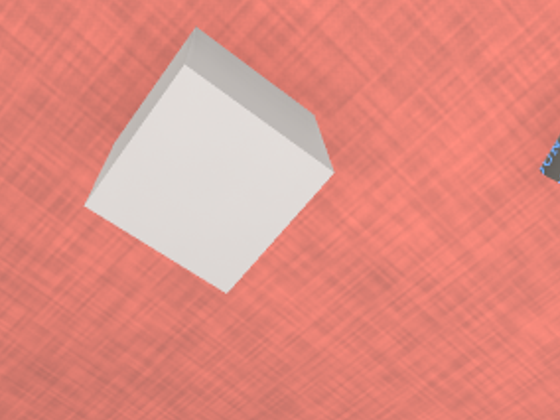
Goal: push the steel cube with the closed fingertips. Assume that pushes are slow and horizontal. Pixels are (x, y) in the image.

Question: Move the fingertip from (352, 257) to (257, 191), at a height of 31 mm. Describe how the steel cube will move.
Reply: It slides along with almost no turn.
